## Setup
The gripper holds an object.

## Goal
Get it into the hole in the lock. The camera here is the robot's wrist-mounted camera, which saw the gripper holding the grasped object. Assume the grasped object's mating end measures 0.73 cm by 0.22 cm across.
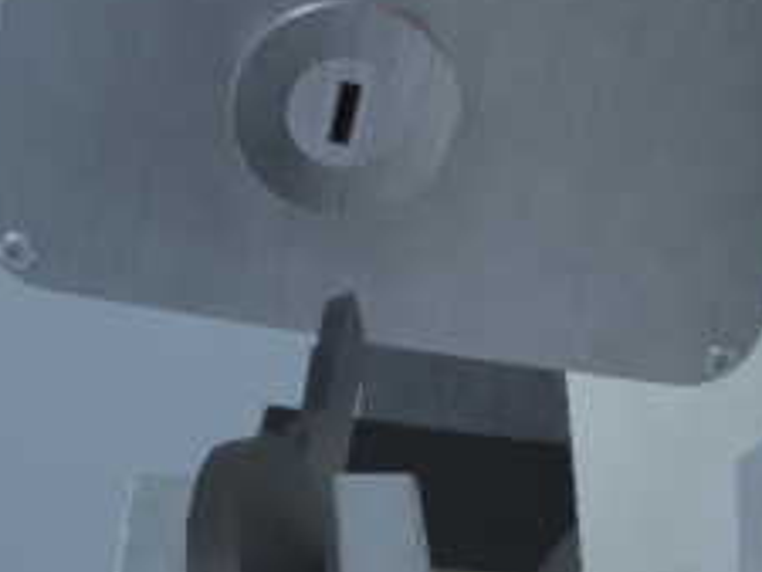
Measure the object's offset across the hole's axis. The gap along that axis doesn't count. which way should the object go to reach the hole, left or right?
right
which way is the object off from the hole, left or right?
left
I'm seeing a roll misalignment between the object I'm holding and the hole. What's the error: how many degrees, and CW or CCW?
30° CCW
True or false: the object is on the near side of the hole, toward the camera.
False
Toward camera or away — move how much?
8.4 mm toward the camera.
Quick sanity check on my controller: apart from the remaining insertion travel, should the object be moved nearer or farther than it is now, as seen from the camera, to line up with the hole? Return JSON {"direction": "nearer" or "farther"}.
{"direction": "nearer"}
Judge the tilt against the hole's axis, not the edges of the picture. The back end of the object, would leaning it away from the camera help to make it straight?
Yes
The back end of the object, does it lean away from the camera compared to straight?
No
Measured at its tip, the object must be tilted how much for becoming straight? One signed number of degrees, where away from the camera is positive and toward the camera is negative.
-3°
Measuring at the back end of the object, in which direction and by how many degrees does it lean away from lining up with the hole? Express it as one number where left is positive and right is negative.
+8°
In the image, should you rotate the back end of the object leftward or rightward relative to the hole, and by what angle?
Rightward, 8°
